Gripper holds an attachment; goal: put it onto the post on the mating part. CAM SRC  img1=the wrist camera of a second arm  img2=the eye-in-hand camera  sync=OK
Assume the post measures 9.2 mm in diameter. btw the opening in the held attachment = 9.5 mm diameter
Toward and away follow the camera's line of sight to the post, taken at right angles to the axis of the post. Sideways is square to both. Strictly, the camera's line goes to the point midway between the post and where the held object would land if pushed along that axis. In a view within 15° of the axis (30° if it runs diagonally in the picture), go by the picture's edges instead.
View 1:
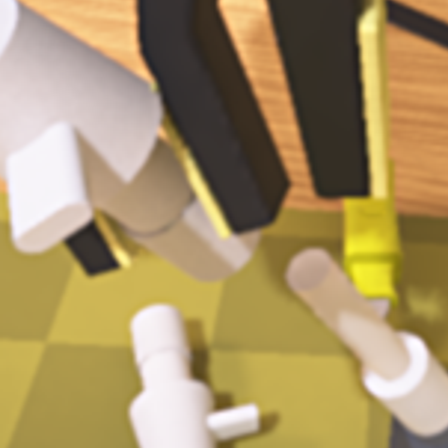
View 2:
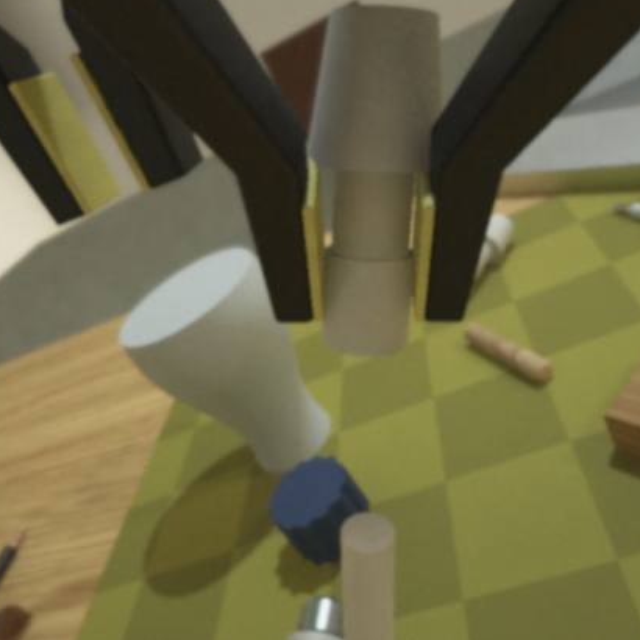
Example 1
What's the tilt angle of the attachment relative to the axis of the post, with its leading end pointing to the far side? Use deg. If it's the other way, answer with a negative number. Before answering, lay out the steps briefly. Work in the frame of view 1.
If it were straight, the attachment would be seen about 47° from end-on
It's seen about 46° from end-on
Its tail end leans 47 - 46 = 1° to the near side, so its leading end points to the far side
Answer: 1
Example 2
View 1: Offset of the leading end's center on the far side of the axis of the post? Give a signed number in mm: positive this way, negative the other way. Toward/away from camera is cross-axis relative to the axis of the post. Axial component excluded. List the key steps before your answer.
View 1: leading end at (222, 239), post at (308, 269)
View 2: leading end at (364, 340), post at (367, 531)
Let g be the gap along the axis, d the offset away from view 1's camera, and s the offset to the right in view 1
s ≈ -7.0 mm
In view 1 it looks 12.4 mm out along the axis: 0.67 g + 0.75 d + 0.02 s = 12.4
In view 2 it looks 30.2 mm out along the axis: 0.72 g - 0.55 d - 0.41 s = 30.2
Solving: g = 30.2 mm, d = -10.2 mm
Answer: -10.2
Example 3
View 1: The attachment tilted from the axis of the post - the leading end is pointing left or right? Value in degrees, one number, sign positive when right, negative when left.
6
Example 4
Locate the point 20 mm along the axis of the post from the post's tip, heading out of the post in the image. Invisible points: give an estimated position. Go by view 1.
(256, 212)
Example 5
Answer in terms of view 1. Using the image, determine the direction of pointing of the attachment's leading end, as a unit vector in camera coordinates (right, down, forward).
[0.43, 0.49, 0.76]
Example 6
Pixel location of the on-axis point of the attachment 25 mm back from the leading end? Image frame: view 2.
(373, 192)
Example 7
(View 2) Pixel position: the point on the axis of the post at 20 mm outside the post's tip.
(367, 433)
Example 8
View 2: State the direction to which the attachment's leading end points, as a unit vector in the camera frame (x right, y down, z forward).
[-0.05, 0.95, 0.30]
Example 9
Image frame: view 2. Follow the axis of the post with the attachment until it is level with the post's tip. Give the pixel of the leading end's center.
(365, 483)
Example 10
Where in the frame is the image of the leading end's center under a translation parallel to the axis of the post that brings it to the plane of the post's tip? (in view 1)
(309, 326)
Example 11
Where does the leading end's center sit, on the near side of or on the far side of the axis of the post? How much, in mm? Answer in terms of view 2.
Far side, 12.2 mm
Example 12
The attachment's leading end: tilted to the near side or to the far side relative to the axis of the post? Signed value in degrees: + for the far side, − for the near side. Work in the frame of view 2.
-5
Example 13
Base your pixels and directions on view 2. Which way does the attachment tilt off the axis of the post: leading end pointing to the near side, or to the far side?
Near side
